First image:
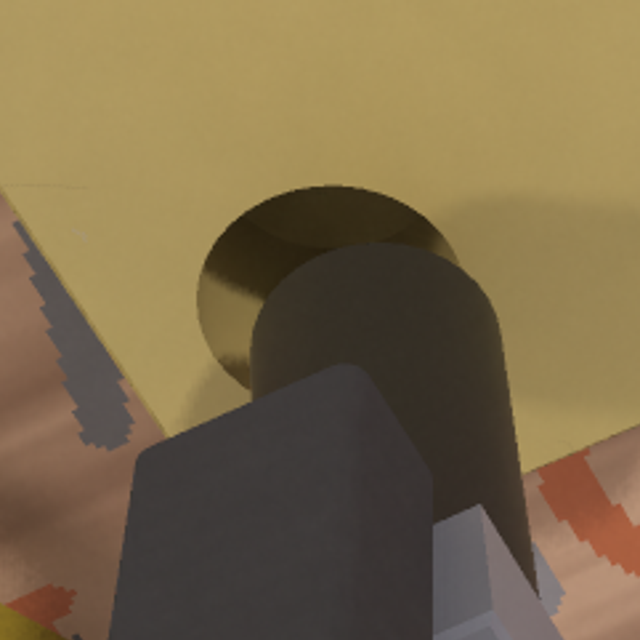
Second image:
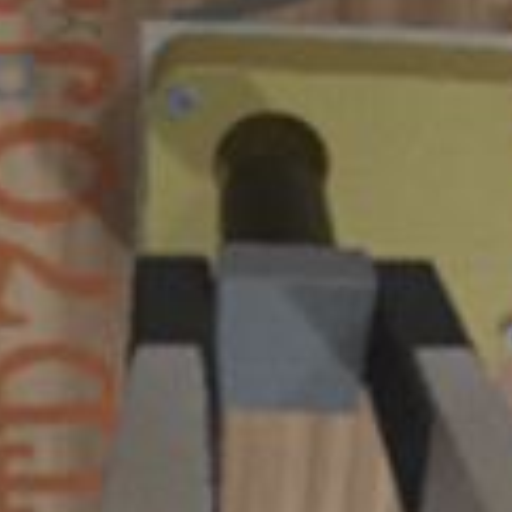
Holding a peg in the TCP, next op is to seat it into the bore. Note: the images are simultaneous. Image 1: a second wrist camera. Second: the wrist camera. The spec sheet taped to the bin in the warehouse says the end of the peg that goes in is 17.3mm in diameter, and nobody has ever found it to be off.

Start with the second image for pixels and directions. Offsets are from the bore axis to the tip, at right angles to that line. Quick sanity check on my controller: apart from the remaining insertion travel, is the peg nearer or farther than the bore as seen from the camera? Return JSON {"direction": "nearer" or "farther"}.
{"direction": "farther"}
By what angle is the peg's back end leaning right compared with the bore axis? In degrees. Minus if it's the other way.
-1
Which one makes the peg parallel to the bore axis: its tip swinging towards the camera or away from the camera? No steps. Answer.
Away
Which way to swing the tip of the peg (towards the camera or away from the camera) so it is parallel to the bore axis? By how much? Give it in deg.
2 deg away
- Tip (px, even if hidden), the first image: (375, 335)
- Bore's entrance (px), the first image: (332, 302)
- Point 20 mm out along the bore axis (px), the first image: (331, 465)
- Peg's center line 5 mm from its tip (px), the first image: (378, 375)
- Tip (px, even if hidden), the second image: (272, 200)
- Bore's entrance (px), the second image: (270, 166)
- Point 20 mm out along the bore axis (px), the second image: (279, 211)
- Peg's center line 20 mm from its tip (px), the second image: (279, 254)
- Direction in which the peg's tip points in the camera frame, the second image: [0.04, -0.45, 0.89]
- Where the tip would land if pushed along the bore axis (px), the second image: (269, 186)
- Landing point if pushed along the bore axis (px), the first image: (374, 284)
